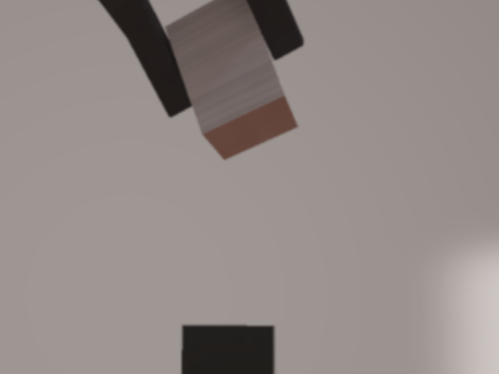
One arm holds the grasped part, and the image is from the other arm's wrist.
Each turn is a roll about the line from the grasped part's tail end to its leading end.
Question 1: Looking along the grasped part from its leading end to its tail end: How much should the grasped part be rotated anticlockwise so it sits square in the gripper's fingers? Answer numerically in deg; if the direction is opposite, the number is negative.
5.0

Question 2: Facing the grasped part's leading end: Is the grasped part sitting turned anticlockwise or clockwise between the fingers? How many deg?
5.0 deg clockwise
